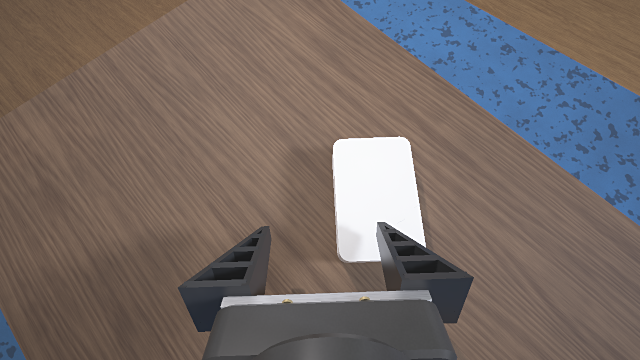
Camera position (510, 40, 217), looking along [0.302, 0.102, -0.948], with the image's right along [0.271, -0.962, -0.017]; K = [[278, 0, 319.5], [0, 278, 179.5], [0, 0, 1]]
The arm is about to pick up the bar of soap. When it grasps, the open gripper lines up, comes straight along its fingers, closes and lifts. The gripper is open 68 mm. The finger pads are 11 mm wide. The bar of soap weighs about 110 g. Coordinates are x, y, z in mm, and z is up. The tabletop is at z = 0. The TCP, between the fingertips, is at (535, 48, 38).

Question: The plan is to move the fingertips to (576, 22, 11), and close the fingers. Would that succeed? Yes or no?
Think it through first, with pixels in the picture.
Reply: Open fingertips: (326, 194) and (414, 190)
Their height above the table: 11 mm
Way in: clear.
The fingers overlap it by 30 mm from their tips.
Width at the pads: 57 mm
Once gripped, the pads press on it head-on.
Weight: about 110 g
Center of mass: (373, 199)
The pads can hold that.
Answer: Yes

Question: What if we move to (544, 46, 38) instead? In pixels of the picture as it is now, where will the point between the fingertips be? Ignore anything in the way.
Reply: (330, 217)

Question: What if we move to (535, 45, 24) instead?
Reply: (327, 234)
